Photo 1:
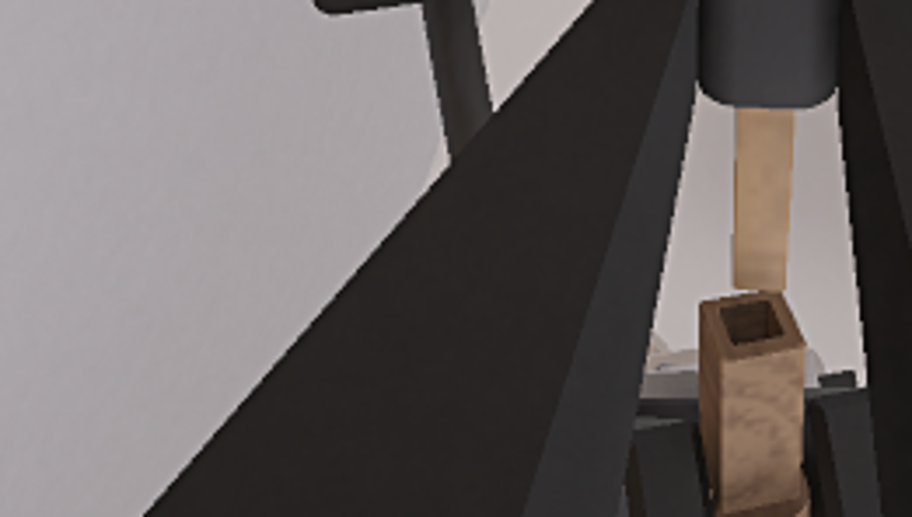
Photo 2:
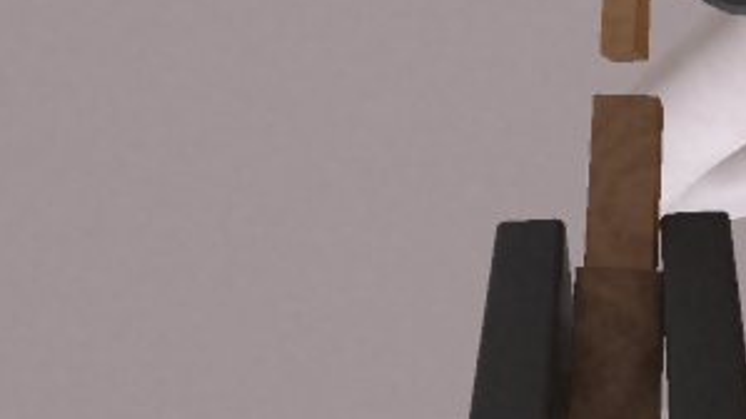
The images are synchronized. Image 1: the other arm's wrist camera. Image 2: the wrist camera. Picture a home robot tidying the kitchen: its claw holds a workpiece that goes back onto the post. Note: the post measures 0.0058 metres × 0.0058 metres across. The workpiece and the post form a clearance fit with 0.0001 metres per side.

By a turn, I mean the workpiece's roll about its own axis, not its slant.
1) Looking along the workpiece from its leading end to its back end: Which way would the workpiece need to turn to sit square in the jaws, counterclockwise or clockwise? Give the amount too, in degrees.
3.3° counterclockwise
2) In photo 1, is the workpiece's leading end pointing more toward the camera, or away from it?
toward
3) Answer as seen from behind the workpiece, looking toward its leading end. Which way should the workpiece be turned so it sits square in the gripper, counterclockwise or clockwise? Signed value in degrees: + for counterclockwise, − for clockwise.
-3.3
